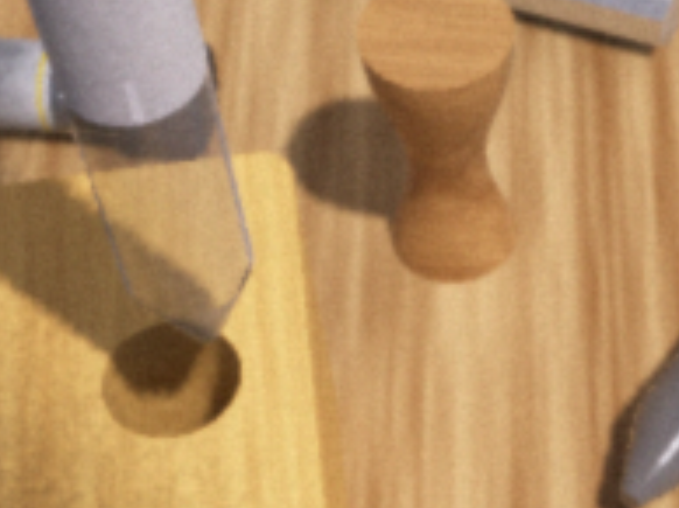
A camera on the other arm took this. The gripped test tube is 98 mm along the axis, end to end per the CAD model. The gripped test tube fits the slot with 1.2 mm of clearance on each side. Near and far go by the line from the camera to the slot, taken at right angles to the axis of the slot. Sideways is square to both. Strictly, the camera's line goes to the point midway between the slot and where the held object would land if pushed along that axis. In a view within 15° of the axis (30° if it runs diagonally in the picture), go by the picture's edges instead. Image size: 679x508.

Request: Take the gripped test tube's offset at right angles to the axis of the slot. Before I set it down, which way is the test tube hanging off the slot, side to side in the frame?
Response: Right
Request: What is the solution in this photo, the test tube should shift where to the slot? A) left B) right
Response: A
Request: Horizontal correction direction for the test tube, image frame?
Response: left
